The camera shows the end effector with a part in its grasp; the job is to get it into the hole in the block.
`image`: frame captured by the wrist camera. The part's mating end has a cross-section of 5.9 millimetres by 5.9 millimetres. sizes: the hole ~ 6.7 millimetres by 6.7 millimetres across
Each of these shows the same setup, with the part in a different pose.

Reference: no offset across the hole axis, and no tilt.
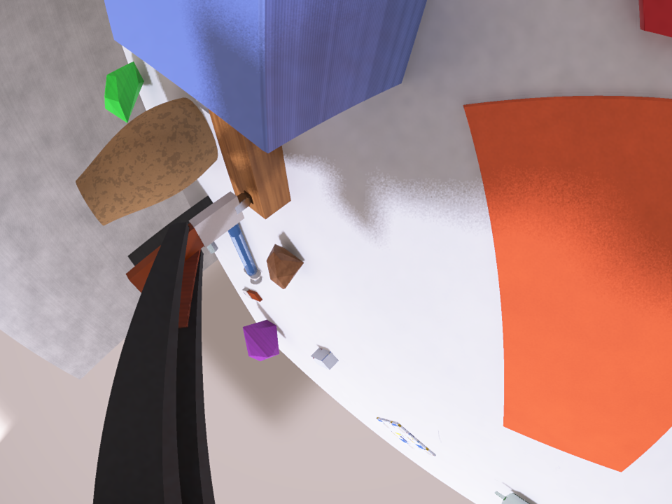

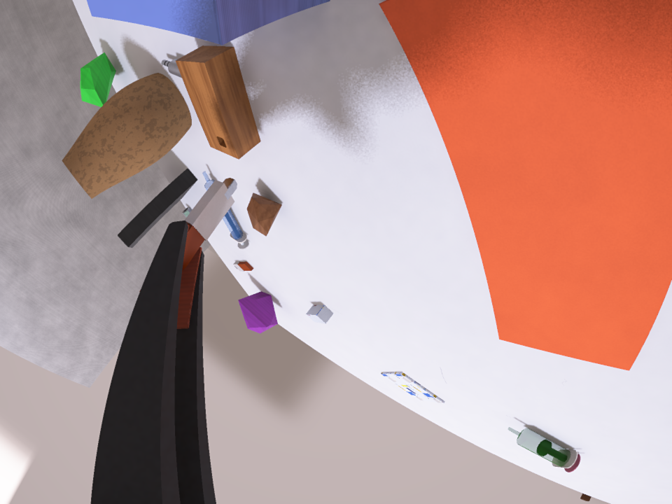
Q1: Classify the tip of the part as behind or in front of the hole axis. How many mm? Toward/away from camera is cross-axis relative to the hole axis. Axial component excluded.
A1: 12.3 mm in front

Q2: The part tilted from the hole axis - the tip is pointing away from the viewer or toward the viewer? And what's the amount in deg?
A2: 3 degrees away

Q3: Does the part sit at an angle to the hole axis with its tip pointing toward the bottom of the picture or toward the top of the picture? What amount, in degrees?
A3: 9 degrees up

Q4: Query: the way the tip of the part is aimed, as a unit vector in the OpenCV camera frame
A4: [0.45, -0.81, 0.37]

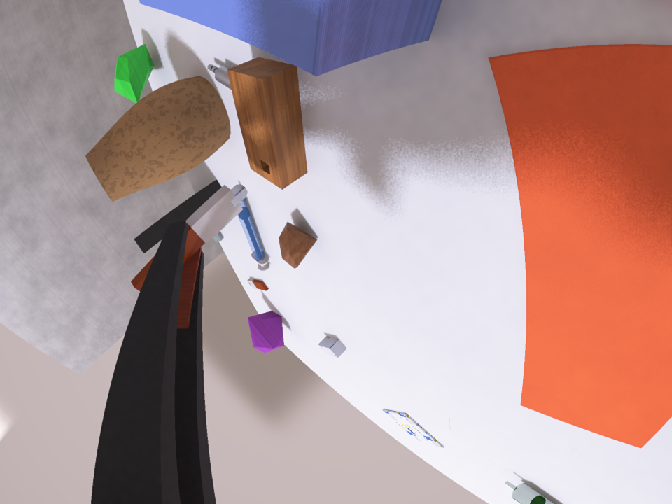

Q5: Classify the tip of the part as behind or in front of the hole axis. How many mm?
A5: 1.9 mm behind

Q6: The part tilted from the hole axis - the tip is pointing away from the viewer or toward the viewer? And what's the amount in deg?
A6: 6 degrees toward

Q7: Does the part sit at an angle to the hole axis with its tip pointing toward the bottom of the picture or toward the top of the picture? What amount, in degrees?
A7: 8 degrees up

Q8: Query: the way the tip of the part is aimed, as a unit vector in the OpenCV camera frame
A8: [0.65, -0.70, 0.29]

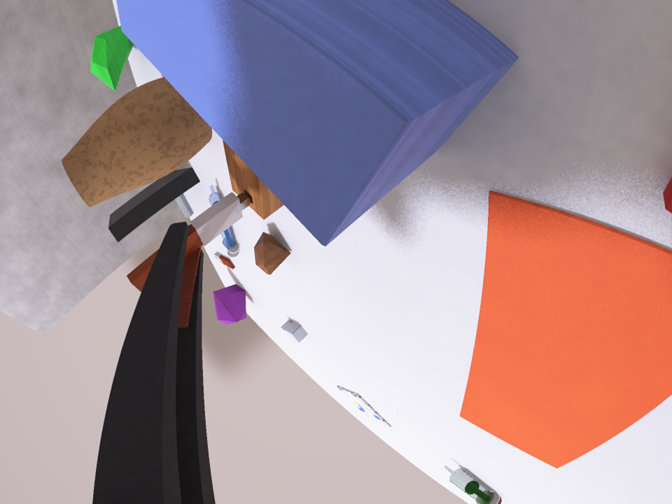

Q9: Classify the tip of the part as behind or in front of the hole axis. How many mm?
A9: 0.1 mm in front

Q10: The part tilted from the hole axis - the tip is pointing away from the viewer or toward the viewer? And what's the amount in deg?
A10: 0 degrees

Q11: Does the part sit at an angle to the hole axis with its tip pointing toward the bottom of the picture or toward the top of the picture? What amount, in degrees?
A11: 0 degrees

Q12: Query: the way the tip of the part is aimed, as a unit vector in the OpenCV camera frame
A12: [0.67, -0.61, 0.42]

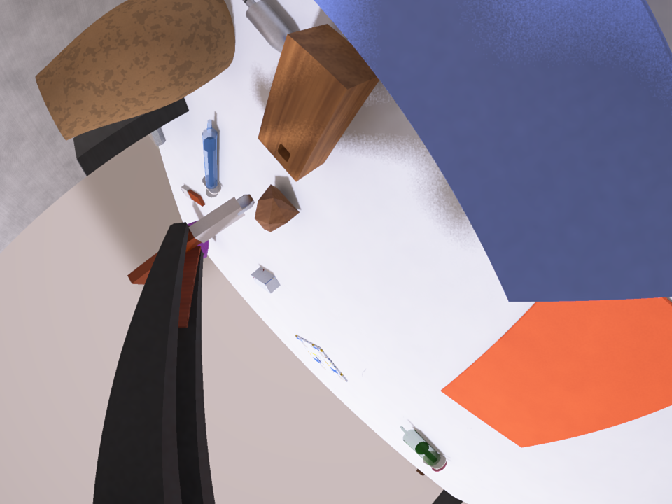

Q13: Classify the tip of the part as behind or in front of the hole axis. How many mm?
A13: 25.3 mm behind

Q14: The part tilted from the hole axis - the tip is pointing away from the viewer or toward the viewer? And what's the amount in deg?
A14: 16 degrees toward

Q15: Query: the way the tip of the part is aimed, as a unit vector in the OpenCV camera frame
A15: [0.81, -0.55, 0.19]

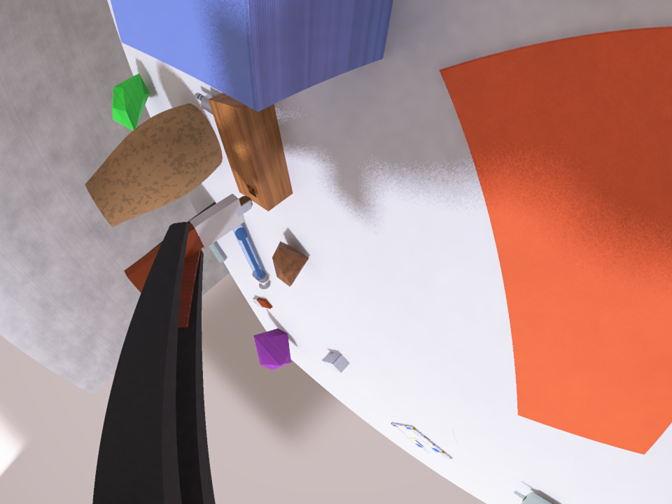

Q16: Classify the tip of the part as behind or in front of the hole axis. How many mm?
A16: 4.1 mm in front

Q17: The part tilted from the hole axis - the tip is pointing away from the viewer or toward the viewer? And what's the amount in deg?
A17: 0 degrees

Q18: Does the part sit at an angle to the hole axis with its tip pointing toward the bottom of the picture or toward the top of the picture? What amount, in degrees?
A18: 3 degrees down

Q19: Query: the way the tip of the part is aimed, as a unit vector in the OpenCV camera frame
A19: [0.70, -0.56, 0.44]

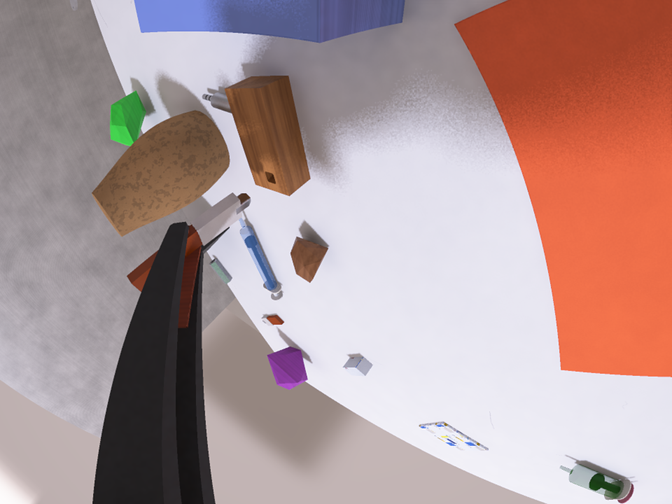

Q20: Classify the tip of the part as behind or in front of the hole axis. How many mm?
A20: 1.5 mm behind

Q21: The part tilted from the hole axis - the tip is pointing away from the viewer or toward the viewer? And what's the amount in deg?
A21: 6 degrees toward

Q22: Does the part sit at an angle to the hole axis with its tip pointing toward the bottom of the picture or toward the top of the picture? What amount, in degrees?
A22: 3 degrees down

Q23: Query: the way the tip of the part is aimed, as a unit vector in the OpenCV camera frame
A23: [0.67, -0.60, 0.43]

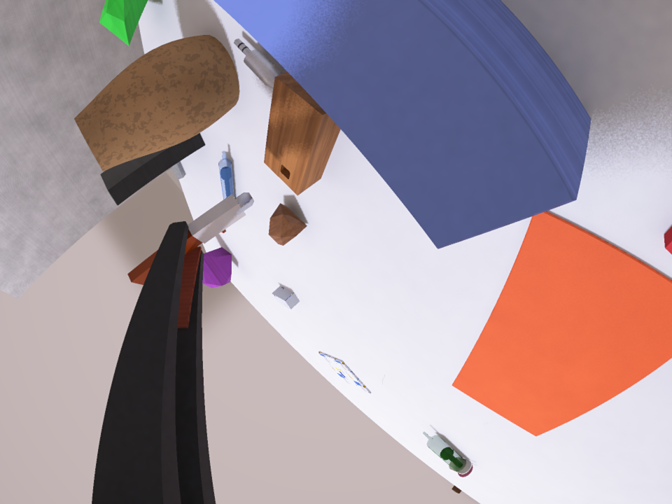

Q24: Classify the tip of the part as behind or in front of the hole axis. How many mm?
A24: 2.0 mm in front

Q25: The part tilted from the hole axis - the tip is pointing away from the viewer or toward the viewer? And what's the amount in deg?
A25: 18 degrees toward

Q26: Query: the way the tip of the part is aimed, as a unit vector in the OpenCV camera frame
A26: [0.81, -0.56, 0.15]
